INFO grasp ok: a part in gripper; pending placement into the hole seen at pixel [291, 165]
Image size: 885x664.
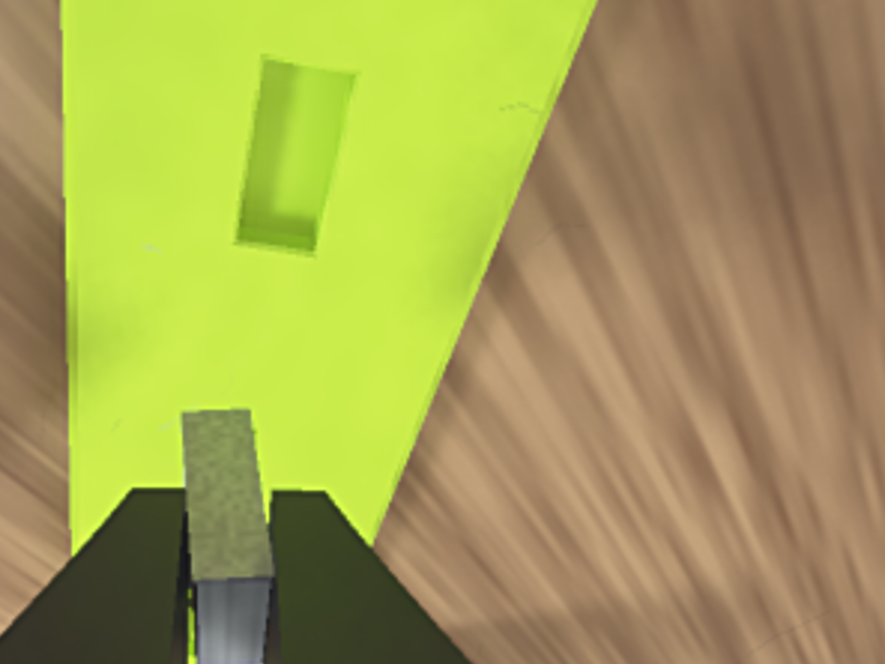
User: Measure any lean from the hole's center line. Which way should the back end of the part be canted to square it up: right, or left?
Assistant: It should be canted left.

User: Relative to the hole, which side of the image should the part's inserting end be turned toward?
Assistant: Right

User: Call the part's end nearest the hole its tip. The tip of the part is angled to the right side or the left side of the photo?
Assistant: It is angled to the left side.

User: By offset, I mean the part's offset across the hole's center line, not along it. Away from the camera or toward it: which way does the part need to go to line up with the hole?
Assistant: toward

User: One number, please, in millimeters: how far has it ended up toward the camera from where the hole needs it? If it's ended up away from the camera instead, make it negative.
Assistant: -19 mm

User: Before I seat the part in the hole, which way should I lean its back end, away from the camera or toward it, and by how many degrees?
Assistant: Toward the camera, by 7.2 degrees.

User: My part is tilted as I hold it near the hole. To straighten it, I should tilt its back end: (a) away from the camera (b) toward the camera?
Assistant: b

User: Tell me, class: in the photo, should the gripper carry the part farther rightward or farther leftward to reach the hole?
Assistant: It should carry it farther rightward.

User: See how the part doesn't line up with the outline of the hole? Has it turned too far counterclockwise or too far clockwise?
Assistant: counterclockwise

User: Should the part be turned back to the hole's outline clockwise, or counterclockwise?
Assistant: clockwise

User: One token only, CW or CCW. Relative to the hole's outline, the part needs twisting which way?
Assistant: CW
